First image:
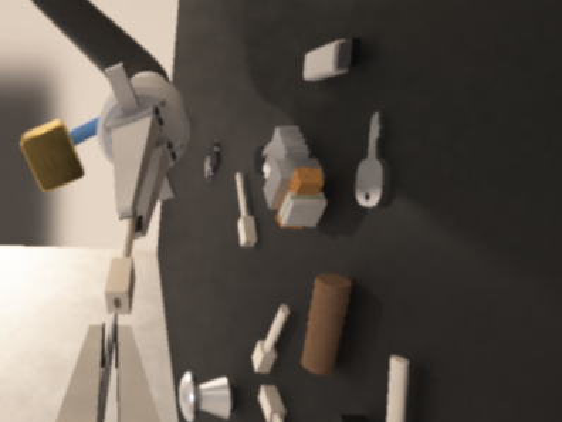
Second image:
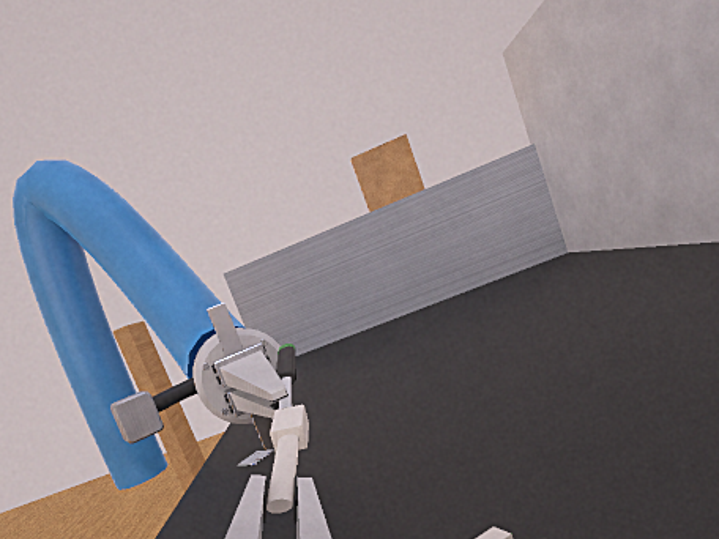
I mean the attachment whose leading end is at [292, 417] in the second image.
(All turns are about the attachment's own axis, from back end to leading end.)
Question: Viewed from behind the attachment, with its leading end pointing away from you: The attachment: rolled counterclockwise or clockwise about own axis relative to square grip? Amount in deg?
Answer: counterclockwise, 17 deg
